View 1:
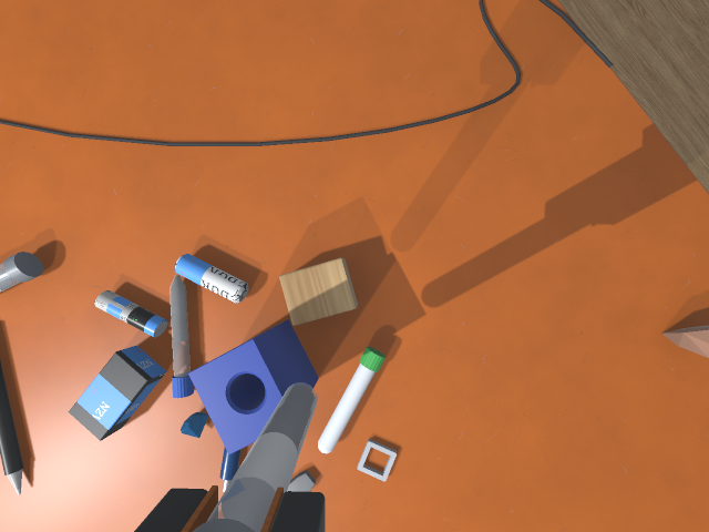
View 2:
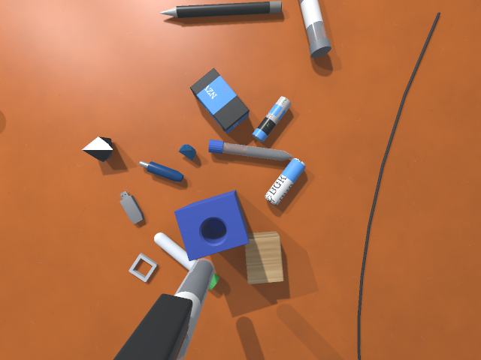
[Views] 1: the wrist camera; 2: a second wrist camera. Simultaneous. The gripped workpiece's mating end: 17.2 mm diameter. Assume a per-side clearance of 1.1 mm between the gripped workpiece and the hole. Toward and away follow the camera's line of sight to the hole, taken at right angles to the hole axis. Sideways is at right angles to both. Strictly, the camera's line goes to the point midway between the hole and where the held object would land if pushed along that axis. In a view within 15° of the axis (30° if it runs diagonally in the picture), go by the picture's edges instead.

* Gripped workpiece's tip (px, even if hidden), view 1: (301, 398)
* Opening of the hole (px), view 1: (246, 392)
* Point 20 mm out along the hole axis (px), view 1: (230, 407)
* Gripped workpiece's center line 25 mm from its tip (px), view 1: (290, 420)
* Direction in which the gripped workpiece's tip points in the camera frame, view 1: [0.03, -0.02, 1.00]
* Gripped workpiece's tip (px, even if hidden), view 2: (203, 268)
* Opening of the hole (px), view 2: (213, 231)
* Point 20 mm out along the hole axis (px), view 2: (210, 237)
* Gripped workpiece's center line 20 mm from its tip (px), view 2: (198, 280)
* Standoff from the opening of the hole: 0.5 mm
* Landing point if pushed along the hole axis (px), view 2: (203, 268)
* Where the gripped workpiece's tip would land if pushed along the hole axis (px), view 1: (301, 397)
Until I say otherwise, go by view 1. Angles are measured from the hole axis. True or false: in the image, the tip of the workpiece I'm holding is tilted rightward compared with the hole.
False
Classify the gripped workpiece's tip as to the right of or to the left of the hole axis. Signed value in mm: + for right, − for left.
29.4
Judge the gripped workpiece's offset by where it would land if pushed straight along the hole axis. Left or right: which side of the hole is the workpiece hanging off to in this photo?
right
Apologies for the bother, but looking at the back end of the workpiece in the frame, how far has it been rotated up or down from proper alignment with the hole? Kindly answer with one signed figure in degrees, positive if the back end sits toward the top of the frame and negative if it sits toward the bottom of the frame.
-2°
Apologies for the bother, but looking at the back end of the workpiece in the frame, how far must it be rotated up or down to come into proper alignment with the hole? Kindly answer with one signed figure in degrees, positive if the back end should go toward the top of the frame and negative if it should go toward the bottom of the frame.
+2°
